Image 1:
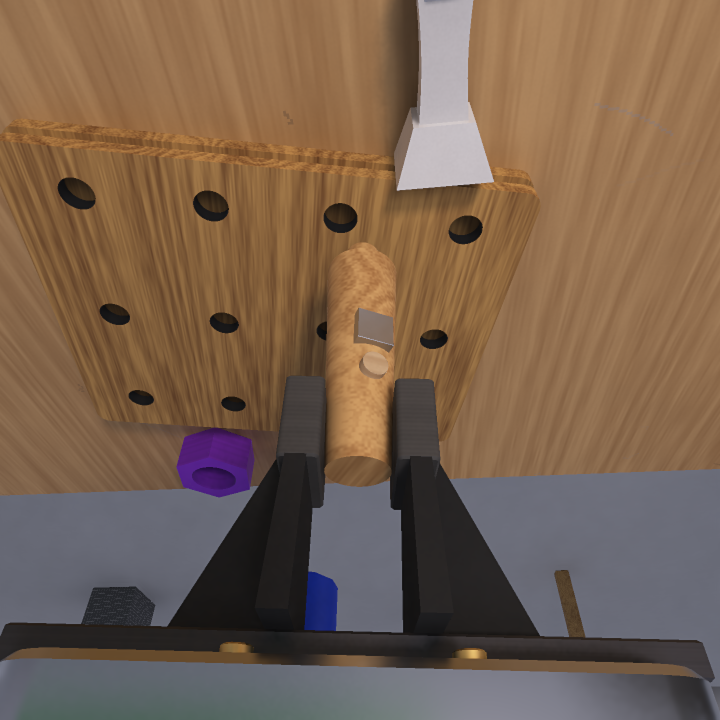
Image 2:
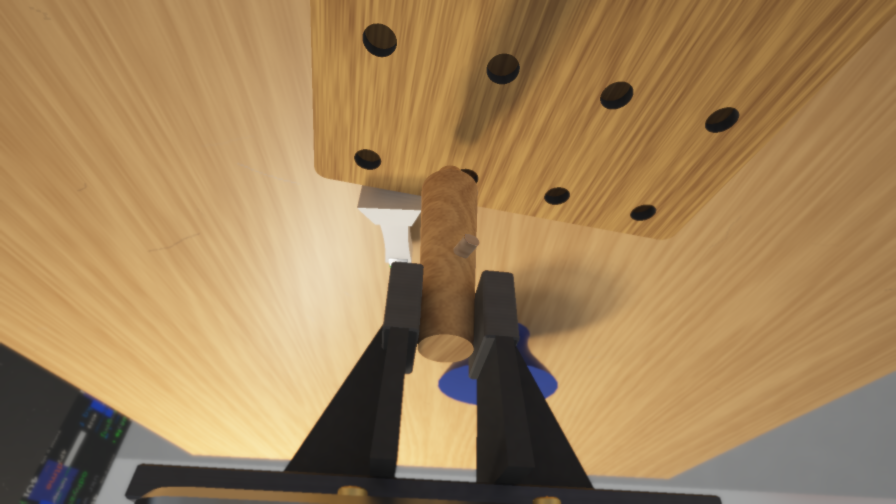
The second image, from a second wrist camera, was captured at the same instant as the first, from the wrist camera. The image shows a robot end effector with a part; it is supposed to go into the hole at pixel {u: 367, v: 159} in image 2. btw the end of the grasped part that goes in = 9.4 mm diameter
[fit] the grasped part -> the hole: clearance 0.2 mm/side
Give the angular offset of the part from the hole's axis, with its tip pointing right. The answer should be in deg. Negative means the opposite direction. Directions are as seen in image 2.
0
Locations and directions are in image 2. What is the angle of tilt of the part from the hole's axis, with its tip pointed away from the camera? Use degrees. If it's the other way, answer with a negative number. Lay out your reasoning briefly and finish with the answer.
If it were straight, the part would be seen about 43° from end-on
It's seen about 39° from end-on
Its back end leans 43 - 39 = 4° toward the camera, so its tip points away from the camera
Answer: +4
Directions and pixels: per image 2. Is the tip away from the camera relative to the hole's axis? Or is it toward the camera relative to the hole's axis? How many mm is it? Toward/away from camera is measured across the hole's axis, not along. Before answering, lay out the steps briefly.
Image 2: tip at (450, 175), hole at (367, 159)
Image 1: tip at (362, 254), hole at (465, 230)
Let g be the gap along the axis, d the offset away from image 2's camera, and s the offset to the right in image 2
s ≈ 29.8 mm
In image 2 it looks -1.9 mm out along the axis: 0.68 g + 0.73 d - 0.1 s = -1.9
In image 1 it looks -1.1 mm out along the axis: 0.57 g - 0.76 d - 0.31 s = -1.1
Solving: g = 7.2 mm, d = -5.3 mm
Answer: Toward, 5.3 mm
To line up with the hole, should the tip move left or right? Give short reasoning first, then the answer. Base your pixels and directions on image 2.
Tip at (450, 175), hole at (367, 159)
Gap along the axis ≈ 7.1 mm
Pushed straight in, it lands at (450, 161)
Its miss has a component of 82.7 px right
Scale that way ≈ 2.78 px/mm
Offset = 82.7 / 2.78 = 29.7 mm
Answer: Left
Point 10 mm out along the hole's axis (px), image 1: (470, 250)
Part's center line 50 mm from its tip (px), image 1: (359, 398)
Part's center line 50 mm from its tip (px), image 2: (447, 289)
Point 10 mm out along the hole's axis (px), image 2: (363, 178)
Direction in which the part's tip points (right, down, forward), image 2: [0.02, -0.75, 0.66]
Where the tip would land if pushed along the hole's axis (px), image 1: (362, 240)
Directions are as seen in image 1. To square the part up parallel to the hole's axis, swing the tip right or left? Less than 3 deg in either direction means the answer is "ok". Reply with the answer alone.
ok
